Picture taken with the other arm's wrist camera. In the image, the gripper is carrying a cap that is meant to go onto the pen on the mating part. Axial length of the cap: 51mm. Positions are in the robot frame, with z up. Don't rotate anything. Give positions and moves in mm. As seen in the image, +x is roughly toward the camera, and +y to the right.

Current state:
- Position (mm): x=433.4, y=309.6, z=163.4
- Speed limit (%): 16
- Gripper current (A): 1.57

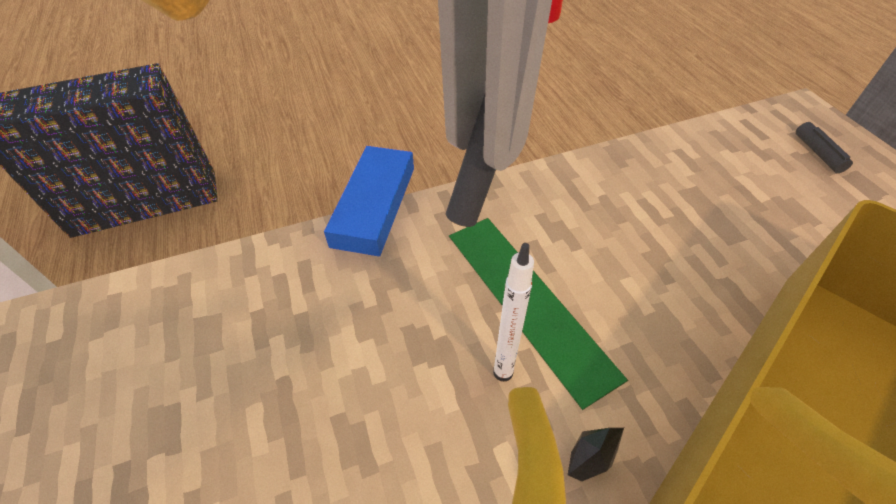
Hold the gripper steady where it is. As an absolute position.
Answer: x=433.4, y=309.6, z=163.4
